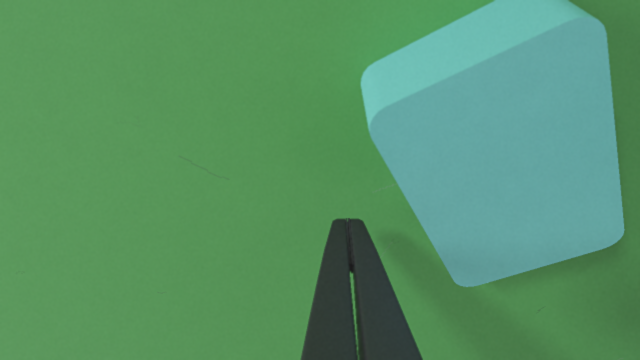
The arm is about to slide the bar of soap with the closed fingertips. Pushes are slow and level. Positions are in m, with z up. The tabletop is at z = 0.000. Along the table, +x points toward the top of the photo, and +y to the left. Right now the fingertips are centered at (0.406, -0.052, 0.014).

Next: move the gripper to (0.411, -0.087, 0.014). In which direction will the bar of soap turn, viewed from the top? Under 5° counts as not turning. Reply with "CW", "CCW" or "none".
CCW

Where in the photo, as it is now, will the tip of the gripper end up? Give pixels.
(457, 211)

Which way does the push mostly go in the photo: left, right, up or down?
right

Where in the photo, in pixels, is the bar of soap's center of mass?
(495, 162)

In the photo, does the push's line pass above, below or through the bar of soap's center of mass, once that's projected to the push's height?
Below it

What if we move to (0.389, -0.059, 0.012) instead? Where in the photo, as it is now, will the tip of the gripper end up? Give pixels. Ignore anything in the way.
(365, 251)

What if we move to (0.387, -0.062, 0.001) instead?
(369, 232)

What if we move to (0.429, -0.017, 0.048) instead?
(207, 261)
